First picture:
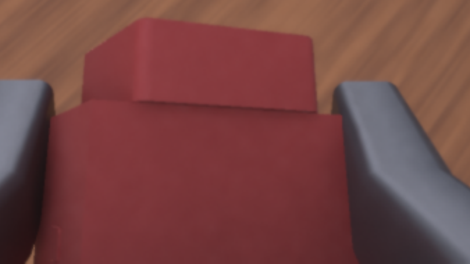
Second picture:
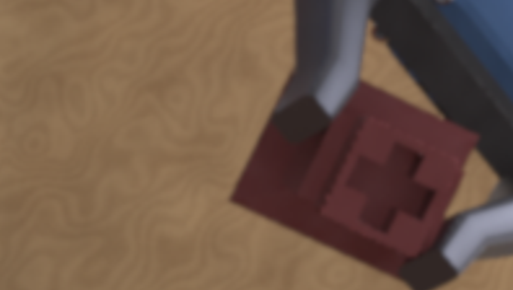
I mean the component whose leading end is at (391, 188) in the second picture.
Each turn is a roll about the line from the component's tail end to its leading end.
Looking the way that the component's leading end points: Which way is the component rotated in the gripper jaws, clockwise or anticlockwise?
clockwise
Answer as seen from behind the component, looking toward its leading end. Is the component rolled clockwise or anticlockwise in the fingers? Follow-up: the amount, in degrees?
clockwise, 24.4 deg
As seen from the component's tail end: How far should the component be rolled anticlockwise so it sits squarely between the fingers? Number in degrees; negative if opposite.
+24.4
